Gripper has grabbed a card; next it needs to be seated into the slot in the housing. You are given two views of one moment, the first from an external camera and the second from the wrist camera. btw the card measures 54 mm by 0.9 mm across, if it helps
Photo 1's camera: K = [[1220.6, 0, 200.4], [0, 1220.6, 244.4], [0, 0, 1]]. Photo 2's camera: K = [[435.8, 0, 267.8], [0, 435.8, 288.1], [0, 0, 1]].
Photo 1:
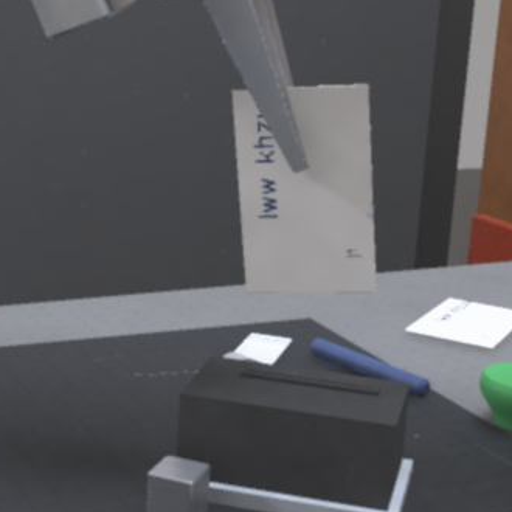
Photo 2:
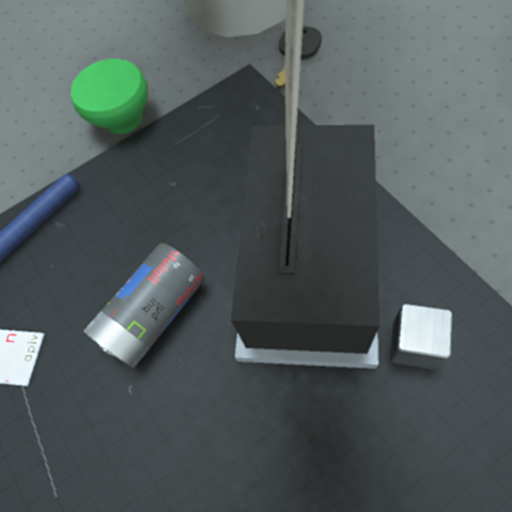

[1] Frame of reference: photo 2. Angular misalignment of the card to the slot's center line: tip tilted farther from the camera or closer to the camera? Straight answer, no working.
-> farther
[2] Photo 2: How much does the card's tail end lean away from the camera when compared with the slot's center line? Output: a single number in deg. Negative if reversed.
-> -7
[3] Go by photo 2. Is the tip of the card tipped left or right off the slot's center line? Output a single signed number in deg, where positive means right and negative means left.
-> -4
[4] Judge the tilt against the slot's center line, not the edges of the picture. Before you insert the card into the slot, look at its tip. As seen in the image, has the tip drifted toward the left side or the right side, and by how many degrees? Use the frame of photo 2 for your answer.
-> The left side, 4 degrees
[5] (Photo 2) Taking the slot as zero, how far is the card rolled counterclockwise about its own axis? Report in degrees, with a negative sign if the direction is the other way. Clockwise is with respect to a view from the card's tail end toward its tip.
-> +4
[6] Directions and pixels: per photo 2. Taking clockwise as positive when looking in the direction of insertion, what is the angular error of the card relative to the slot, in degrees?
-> -4°
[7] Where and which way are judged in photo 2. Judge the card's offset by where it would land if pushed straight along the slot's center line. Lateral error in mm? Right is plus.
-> 0.7 mm
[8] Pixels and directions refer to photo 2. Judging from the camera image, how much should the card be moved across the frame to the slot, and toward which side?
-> 0.7 mm toward the left
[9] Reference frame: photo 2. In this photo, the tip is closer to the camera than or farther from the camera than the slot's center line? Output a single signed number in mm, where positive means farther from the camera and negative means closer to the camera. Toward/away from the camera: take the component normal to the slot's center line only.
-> -2.4
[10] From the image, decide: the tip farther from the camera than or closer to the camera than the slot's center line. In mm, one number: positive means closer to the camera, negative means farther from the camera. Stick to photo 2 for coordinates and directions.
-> +2.4
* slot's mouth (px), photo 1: (309, 379)
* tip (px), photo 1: (310, 292)
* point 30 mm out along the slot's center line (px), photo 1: (315, 311)
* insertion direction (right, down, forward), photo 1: [-0.05, 0.97, 0.24]
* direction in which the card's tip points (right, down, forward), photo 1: [0.08, 0.95, 0.29]
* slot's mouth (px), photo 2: (291, 202)
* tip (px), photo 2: (287, 136)
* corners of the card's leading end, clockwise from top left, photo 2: (285, 67), (287, 67), (290, 213), (287, 213)
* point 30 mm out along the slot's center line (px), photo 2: (286, 148)
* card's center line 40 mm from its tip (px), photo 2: (291, 20)
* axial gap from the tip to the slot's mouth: 38.3 mm
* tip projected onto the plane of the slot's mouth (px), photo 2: (293, 207)
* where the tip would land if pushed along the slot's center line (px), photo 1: (304, 379)
